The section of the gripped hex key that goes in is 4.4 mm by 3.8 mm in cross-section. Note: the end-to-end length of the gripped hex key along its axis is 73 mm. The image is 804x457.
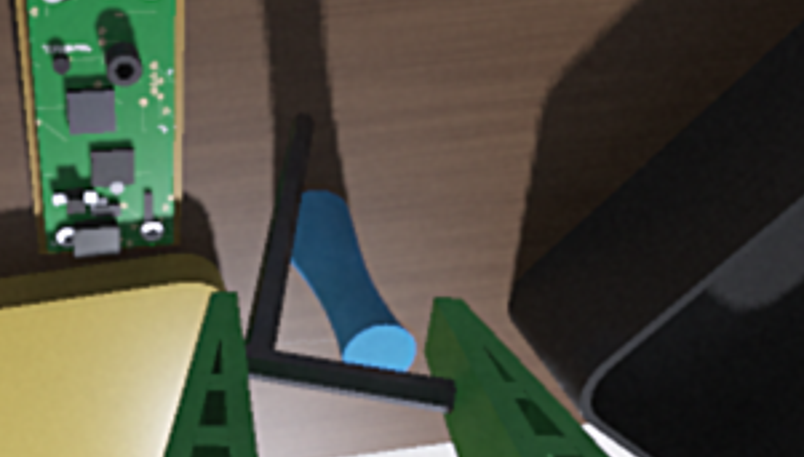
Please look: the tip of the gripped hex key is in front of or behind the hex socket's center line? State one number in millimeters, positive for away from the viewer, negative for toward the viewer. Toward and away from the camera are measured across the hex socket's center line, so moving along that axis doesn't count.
12
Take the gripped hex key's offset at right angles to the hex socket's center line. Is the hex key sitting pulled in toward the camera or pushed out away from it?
Pushed out away from the camera, 12 mm.
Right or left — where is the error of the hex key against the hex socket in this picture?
Right
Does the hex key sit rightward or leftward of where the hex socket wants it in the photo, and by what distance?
Rightward, 31 mm
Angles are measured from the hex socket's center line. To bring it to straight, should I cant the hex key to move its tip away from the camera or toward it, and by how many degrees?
Tip toward the camera, 9°
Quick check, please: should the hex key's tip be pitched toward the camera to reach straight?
Yes
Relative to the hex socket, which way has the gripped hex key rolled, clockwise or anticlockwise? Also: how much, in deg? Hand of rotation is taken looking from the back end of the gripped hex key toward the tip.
Unclear from this view: probably between 24 deg clockwise and 9 deg anticlockwise. I'd look again from closer, or from another side.
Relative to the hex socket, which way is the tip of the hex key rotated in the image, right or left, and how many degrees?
Right, 18 degrees
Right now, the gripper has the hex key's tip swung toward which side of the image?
Right
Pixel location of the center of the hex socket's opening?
[124, 71]
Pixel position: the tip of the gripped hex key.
[303, 121]
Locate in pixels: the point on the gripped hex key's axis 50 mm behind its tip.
[274, 269]
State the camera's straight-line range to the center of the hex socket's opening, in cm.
19.8 cm
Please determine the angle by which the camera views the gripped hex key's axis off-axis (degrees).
27 deg
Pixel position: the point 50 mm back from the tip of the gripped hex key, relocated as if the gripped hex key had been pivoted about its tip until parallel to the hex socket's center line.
[386, 283]
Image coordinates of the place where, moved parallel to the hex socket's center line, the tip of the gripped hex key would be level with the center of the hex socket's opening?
[275, 67]
